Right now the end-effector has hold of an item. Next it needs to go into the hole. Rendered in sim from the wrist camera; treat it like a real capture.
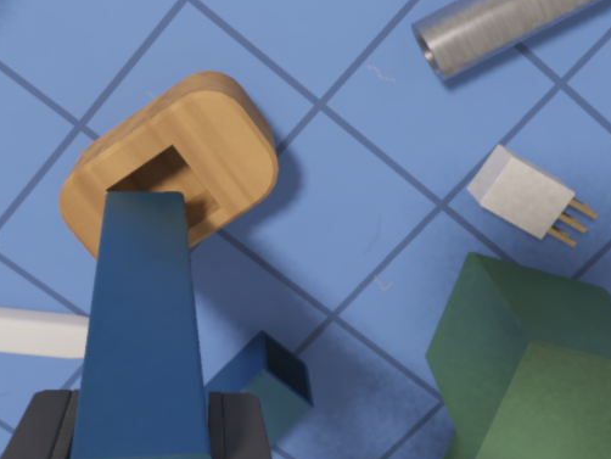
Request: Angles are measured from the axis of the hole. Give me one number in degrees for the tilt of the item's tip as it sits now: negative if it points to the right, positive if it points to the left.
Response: +7°
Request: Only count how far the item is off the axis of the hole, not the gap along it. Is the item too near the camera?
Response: No
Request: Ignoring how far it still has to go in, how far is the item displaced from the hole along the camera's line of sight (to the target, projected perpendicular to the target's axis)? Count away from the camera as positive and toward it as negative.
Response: +8.1 mm
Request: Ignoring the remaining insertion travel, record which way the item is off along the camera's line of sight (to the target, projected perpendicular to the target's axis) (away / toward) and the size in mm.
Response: Away, 8.1 mm
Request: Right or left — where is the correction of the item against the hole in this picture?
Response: Right
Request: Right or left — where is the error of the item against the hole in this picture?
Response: Left
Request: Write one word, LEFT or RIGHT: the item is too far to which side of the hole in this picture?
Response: LEFT
